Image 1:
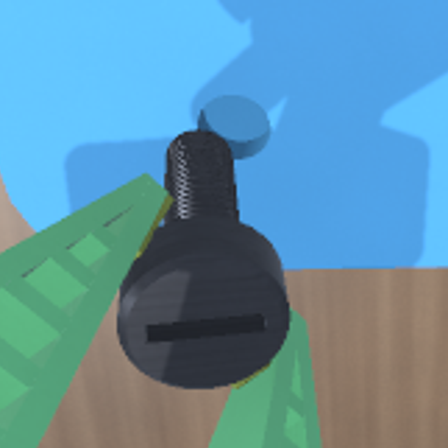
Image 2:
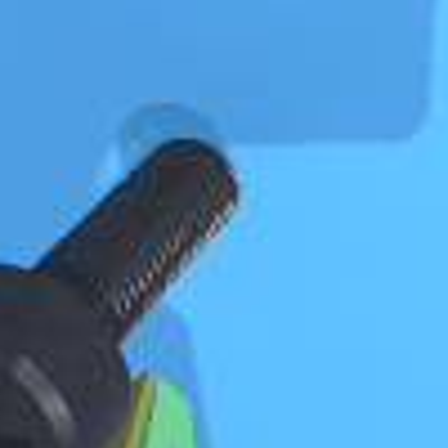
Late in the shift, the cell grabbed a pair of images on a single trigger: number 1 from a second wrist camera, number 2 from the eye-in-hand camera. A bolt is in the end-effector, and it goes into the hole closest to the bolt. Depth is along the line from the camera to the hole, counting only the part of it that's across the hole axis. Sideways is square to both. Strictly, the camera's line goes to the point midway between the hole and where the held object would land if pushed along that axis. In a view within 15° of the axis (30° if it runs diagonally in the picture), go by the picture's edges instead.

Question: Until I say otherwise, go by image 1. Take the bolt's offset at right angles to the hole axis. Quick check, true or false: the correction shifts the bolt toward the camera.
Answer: True
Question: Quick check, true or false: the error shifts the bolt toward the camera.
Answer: False
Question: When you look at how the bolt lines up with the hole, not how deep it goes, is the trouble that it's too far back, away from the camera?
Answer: Yes
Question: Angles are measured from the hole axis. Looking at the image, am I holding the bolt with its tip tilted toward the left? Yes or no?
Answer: Yes
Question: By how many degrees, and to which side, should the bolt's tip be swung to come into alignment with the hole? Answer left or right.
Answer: 8 degrees, right
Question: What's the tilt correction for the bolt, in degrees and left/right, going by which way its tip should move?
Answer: 8° right
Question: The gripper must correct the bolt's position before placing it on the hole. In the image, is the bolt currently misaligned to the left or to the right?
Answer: To the left
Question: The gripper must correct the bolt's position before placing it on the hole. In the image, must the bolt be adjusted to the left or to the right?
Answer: To the right
